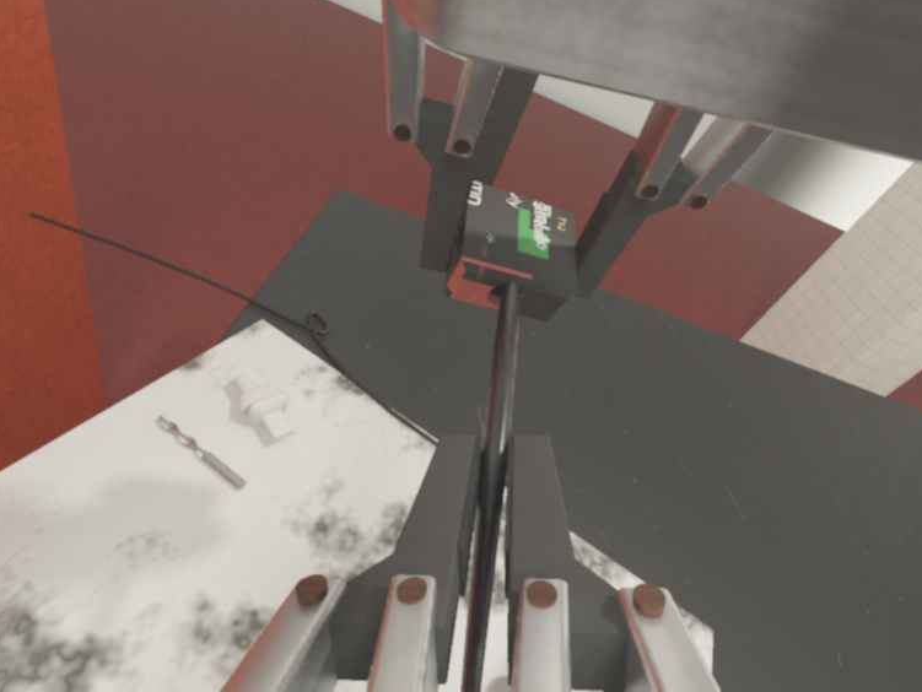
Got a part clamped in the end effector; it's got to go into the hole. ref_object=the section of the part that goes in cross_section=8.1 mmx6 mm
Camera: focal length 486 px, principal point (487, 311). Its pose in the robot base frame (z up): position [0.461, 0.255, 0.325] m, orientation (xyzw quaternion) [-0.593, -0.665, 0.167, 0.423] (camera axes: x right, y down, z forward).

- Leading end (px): (511, 286)
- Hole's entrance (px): (504, 296)
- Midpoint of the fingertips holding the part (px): (494, 454)
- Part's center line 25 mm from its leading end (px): (505, 351)
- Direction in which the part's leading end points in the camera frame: [0.11, -0.76, 0.64]
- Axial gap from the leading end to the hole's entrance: 0.5 mm
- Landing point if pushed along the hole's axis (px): (511, 285)
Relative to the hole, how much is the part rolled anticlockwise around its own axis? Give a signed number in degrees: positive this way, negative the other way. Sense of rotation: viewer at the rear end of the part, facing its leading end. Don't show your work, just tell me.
0
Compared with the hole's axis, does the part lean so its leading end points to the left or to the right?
Right
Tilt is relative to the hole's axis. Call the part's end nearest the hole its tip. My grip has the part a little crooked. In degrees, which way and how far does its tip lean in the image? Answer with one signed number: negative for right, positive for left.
-3°
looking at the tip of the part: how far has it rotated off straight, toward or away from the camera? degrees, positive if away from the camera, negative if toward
+8°
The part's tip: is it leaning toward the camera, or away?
away
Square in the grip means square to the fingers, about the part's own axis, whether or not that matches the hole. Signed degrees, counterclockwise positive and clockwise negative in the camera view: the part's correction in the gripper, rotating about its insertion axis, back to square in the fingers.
24°
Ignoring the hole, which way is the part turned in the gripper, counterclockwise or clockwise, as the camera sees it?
It's turned clockwise in the gripper.
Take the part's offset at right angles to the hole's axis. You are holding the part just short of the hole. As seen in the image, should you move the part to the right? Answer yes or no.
No
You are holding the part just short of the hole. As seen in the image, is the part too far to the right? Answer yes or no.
Yes
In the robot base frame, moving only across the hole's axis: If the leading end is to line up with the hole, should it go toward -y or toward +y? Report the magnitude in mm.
0.2 mm +y
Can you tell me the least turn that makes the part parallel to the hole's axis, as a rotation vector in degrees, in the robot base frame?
[2, 6, 5]
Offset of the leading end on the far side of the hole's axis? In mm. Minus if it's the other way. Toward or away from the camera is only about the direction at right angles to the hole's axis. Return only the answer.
-6.4
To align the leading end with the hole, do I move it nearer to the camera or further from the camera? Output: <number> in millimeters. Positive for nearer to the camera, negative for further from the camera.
-6.4
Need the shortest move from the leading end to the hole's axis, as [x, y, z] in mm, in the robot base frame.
[-2.2, 0.2, -6.5]
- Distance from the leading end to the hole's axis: 6.8 mm
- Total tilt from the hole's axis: 8°
